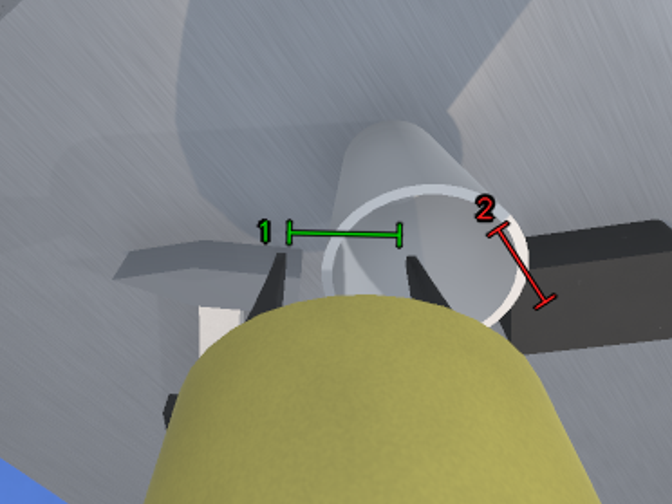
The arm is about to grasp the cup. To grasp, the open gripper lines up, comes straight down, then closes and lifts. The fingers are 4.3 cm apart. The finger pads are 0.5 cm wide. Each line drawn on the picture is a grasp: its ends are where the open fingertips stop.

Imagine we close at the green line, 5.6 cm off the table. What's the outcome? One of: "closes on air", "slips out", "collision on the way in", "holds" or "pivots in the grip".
holds
